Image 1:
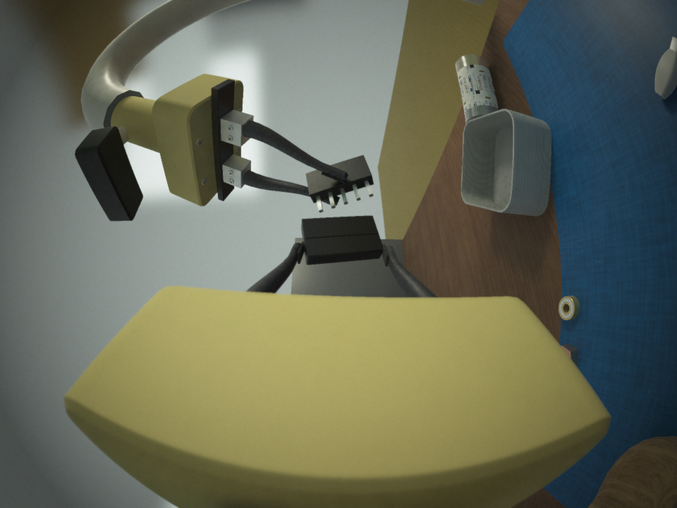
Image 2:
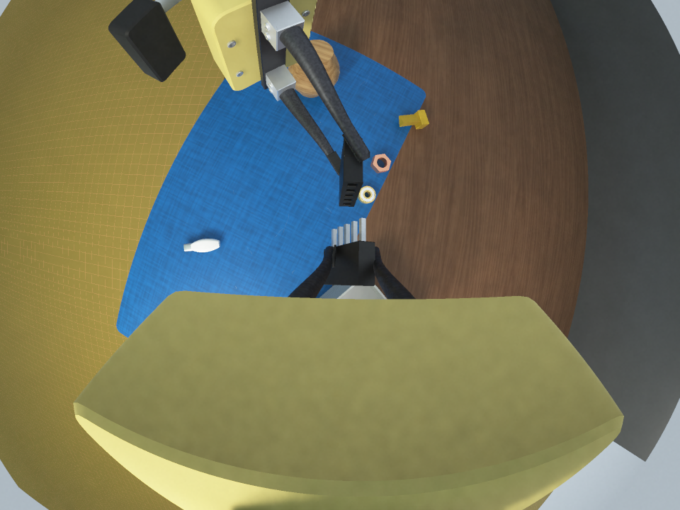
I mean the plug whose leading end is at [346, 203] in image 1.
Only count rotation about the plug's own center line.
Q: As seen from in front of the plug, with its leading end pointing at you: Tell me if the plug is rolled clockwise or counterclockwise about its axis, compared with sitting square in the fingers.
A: Counterclockwise
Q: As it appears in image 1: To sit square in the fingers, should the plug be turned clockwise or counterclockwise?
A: Clockwise
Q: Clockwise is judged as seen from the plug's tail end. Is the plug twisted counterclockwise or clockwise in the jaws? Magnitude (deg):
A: Clockwise, 29 degrees
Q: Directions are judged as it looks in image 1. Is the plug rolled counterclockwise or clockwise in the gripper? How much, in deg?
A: Counterclockwise, 29 degrees
